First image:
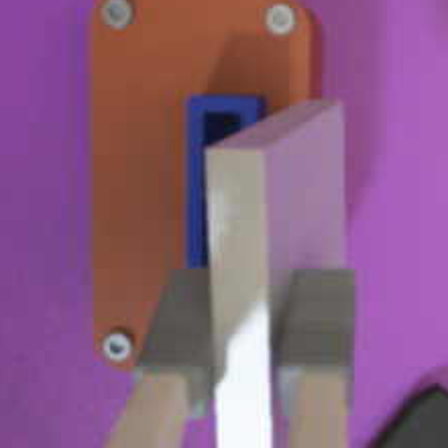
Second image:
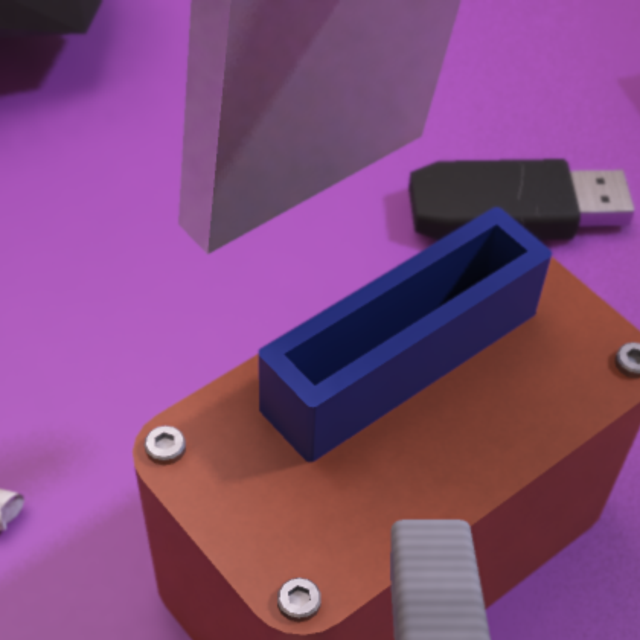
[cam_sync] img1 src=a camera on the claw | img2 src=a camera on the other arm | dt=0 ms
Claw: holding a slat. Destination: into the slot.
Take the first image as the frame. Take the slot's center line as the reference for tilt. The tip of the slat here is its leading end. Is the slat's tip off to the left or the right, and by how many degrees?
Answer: The right, 6°
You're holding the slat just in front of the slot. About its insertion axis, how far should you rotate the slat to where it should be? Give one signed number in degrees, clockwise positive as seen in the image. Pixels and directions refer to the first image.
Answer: +2°
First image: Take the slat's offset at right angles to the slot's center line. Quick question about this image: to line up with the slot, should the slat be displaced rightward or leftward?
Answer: It should be displaced leftward.
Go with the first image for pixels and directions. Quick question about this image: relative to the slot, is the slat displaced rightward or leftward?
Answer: It's displaced rightward.
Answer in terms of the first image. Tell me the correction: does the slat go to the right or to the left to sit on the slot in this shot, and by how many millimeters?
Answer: To the left, 20 millimeters
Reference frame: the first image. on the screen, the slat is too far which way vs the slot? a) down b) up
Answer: b
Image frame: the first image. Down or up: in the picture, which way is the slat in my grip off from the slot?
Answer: up
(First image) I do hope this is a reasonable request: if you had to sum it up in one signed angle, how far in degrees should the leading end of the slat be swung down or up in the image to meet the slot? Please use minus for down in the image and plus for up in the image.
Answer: -3°
